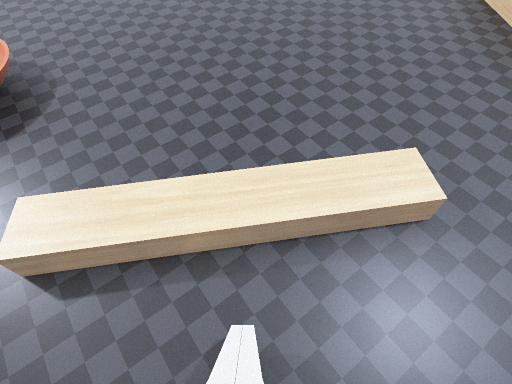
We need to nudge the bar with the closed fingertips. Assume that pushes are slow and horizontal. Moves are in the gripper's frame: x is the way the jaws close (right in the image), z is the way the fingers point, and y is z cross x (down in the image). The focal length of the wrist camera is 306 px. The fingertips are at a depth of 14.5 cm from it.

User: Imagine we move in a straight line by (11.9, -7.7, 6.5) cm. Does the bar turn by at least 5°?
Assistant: Yes

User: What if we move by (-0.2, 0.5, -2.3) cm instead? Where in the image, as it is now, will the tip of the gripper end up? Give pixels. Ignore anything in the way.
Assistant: (235, 375)

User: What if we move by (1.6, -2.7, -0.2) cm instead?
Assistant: (277, 277)

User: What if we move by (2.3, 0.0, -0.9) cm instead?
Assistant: (292, 342)

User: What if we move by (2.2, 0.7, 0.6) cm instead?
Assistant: (287, 338)
